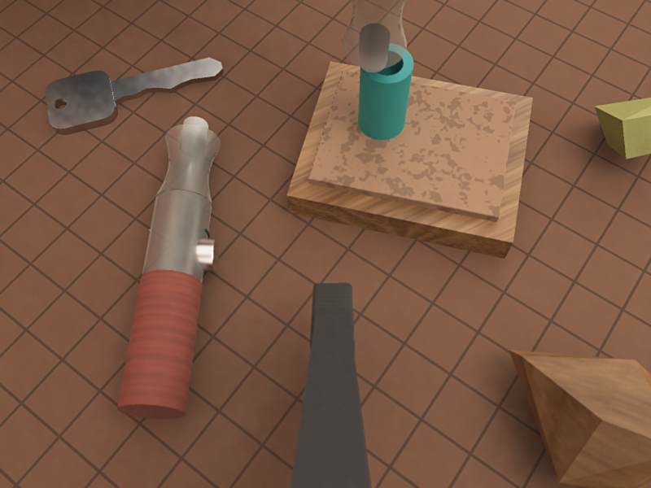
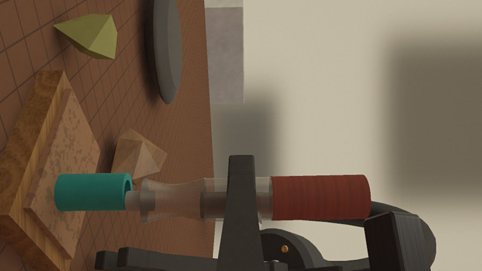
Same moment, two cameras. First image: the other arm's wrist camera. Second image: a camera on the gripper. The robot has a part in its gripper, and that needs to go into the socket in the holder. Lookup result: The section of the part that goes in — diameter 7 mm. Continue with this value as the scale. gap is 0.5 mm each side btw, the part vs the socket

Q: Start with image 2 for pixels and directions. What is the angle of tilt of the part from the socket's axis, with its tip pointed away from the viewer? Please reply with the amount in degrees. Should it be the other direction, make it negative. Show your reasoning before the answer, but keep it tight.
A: If it were straight, the part would be seen about 75° from end-on
It's seen about 76° from end-on
Its back end leans 76 - 75 = 1° away from the viewer, so its tip points toward the viewer
So: -1
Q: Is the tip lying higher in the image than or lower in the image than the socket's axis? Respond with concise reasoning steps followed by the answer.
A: Tip at (127, 201), socket at (127, 191)
Gap along the axis ≈ 0.2 mm
Pushed straight in, it lands at (126, 201)
Its miss has a component of 9.8 px toward the bottom of the picture
Scale that way ≈ 2.97 px/mm
Offset = 9.8 / 2.97 = 3.3 mm
So: Lower
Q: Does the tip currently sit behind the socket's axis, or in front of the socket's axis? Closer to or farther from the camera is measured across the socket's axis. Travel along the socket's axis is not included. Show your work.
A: Image 2: tip at (127, 201), socket at (127, 191)
Image 1: tip at (372, 61), socket at (387, 62)
Let g be the gap along the axis, d the offset away from image 2's camera, and s the offset downward in image 2
s ≈ 3.3 mm
In image 2 it looks -0.1 mm out along the axis: 0.96 g + 0.27 d = -0.1
In image 1 it looks 0.0 mm out along the axis: 0.68 g - 0.67 d - 0.29 s = 0.0
Solving: g = 0.2 mm, d = -1.2 mm
So: In front
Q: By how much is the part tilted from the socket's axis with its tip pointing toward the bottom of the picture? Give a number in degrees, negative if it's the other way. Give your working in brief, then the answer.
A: Tip at (127, 201)
50 mm back along its center line: (274, 198)
If it were straight, that would be at (275, 199)
The difference has a component of 1.1 px toward the top of the picture
At about 2.99 px/mm, that's 1.1 / 2.99 = 0.4 mm
Its back end leans asin(0.4 / 50) = 0° that way
So: 0
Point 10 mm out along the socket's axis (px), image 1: (390, 31)
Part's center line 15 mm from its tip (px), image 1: (376, 14)
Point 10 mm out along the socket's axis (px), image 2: (156, 191)
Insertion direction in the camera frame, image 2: [-1.00, 0.01, 0.01]
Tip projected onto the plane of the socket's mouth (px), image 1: (372, 62)
